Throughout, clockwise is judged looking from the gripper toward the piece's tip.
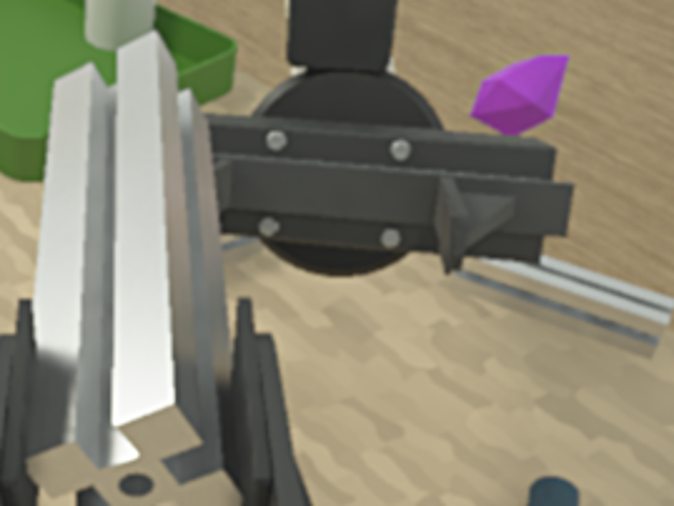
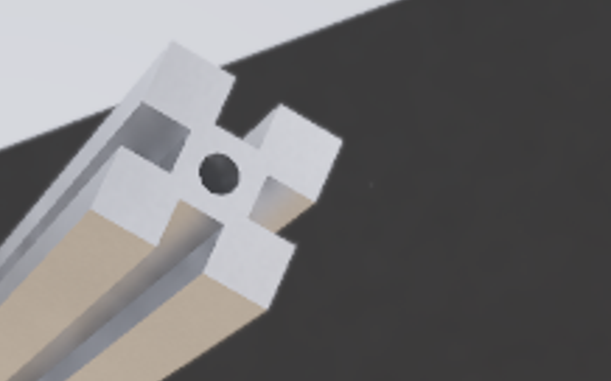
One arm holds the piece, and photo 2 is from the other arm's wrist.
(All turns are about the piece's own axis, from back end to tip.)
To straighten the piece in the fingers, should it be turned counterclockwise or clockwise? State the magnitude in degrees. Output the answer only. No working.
28° clockwise
